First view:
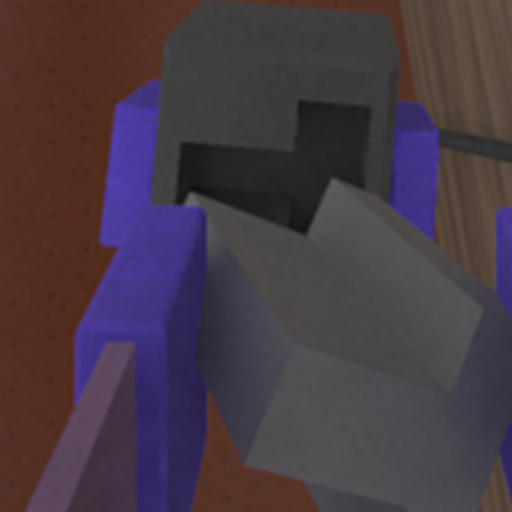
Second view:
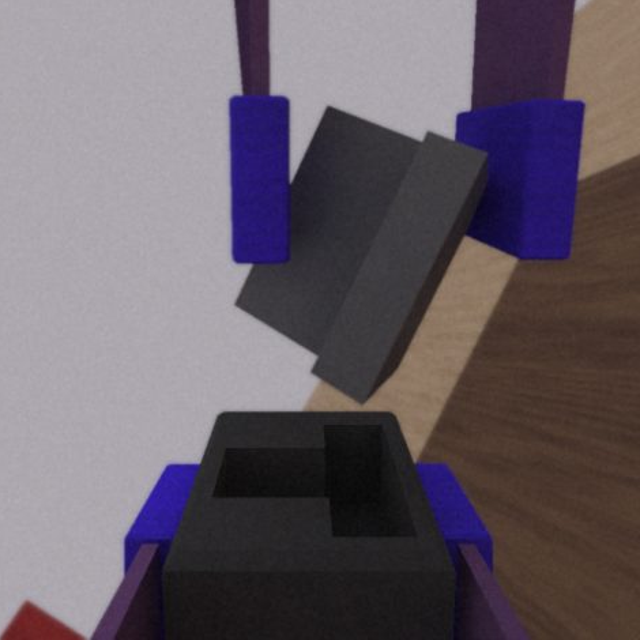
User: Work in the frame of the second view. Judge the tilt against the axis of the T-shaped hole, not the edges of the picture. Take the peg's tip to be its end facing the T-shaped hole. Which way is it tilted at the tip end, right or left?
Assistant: left
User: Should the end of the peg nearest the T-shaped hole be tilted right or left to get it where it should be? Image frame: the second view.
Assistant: right
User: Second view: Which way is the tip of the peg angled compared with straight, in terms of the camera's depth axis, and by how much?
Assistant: Toward the camera, 3°
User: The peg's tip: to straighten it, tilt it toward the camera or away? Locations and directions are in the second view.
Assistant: Away, by 3°.
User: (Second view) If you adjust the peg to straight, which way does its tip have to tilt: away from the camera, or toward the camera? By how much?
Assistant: Away from the camera, 3 degrees
